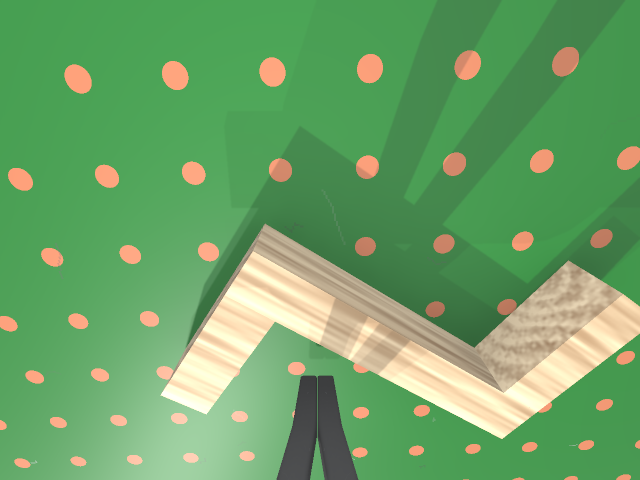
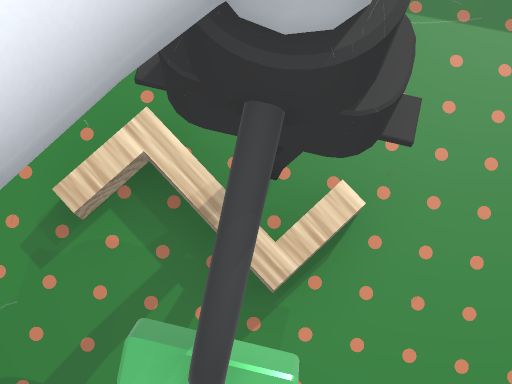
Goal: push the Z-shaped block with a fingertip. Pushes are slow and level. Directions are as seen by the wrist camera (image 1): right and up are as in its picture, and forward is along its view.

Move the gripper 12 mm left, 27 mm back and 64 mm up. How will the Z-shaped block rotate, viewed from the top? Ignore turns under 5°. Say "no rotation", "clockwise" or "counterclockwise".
clockwise

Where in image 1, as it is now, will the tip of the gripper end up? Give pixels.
(278, 219)
